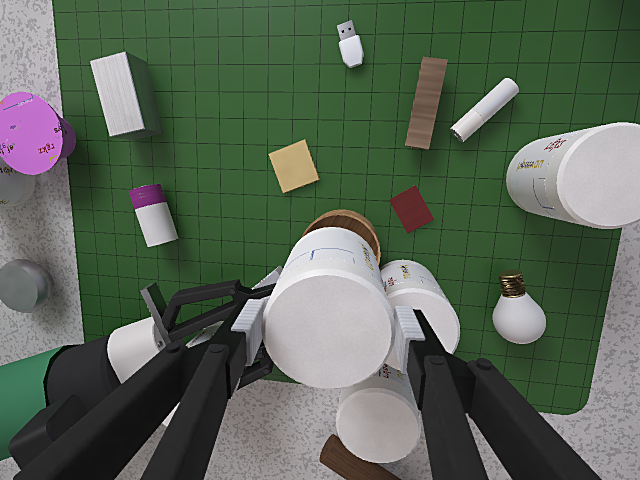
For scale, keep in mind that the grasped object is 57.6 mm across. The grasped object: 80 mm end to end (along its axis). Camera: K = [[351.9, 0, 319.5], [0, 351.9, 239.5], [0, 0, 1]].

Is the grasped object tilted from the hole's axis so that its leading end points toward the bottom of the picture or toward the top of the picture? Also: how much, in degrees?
5 degrees up
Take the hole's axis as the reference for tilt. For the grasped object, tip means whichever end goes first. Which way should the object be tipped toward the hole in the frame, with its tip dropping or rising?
dropping
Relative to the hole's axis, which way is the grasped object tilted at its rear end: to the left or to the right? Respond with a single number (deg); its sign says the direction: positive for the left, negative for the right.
-5
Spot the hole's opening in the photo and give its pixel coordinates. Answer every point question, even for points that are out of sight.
[338, 254]
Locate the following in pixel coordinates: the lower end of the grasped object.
[332, 269]
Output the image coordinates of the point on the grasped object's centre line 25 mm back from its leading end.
[331, 284]
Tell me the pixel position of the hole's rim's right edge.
[378, 255]
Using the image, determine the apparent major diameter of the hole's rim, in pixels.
78
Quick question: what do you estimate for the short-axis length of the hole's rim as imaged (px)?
75
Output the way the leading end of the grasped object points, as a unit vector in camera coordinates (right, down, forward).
[0.06, -0.26, 0.96]
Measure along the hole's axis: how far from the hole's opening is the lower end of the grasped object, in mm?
Hard to tell when looking along the axis: about 34 to 62 mm. A look from the side would settle it.
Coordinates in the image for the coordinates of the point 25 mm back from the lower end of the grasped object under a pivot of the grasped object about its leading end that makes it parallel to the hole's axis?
[327, 281]
